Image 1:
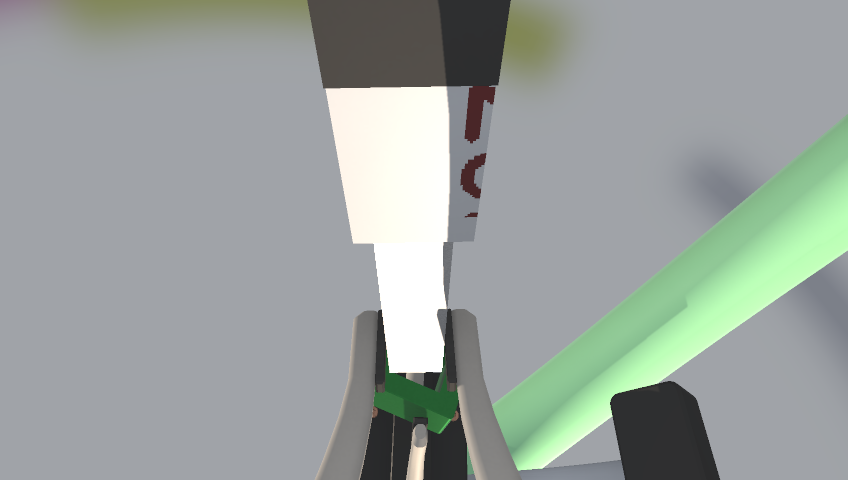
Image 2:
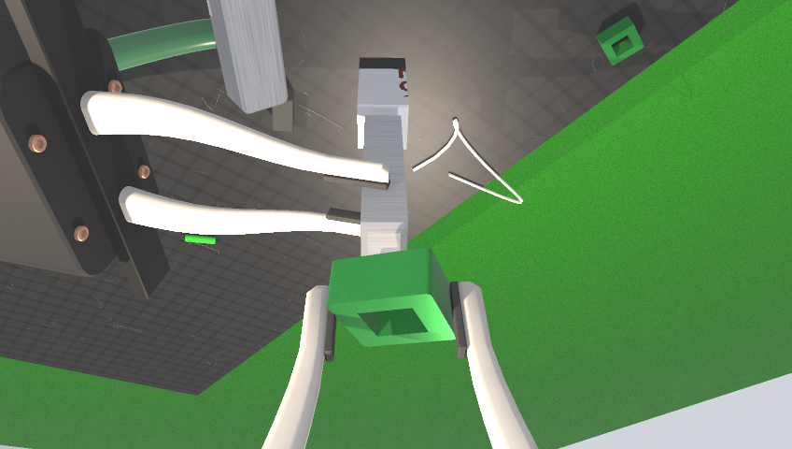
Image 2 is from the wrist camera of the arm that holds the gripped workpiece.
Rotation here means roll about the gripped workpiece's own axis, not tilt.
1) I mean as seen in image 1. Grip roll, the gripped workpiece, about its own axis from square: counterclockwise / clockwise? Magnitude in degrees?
clockwise, 18.1°

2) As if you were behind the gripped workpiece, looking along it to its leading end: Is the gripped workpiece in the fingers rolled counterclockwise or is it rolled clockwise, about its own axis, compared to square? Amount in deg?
counterclockwise, 18.1°

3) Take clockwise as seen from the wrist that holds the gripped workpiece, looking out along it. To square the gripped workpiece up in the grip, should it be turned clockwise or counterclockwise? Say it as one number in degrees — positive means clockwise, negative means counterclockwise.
18.1

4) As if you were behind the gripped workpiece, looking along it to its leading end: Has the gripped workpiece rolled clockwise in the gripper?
no
